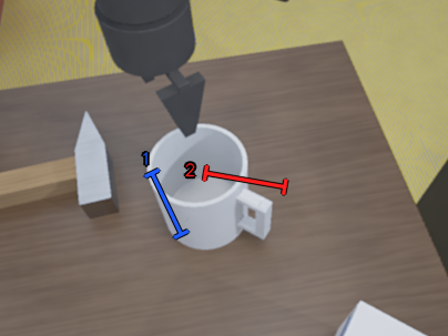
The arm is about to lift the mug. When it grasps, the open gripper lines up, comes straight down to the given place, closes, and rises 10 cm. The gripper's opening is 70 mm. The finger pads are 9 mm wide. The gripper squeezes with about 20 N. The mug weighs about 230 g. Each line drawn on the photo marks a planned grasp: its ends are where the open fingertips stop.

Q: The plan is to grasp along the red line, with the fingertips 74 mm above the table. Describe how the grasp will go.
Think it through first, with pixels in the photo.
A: Open fingertips: (205, 173) and (284, 186)
Way in: clear.
The fingers overlap it by 13 mm from their tips.
Width at the pads: 3 mm
Once gripped, the pads press on it about 5° from head-on.
Weight: about 230 g
Center of mass: (208, 195), 35 mm horizontally from the middle of where it's gripped
The pads can hold that.
Answer: It's held firmly, and lifts cleanly.
